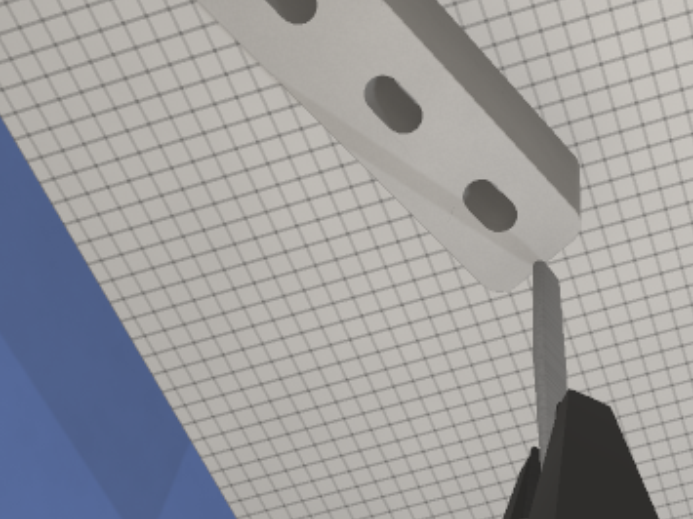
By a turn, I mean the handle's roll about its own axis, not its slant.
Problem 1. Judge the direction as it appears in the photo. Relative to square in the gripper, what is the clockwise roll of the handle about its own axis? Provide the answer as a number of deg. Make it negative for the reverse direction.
26
